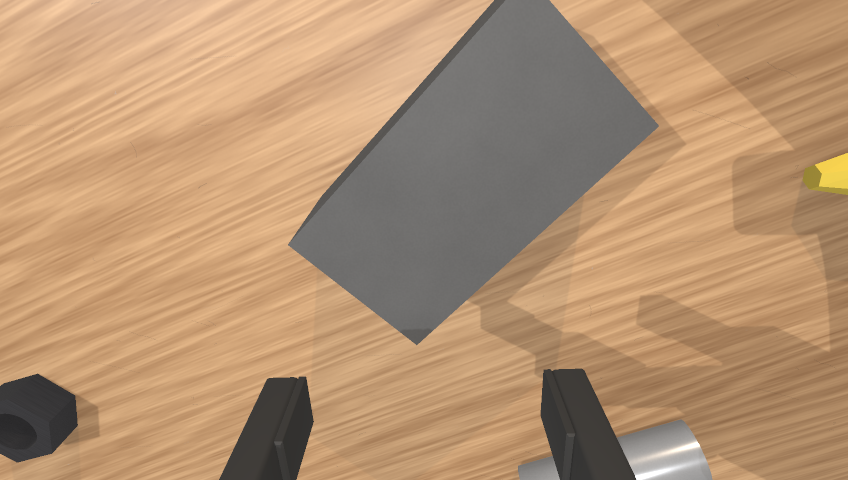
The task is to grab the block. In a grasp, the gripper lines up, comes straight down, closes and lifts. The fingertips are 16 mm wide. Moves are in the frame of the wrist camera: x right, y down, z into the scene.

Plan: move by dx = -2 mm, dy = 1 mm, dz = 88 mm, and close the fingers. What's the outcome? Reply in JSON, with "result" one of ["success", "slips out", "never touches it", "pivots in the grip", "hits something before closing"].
{"result": "never touches it"}
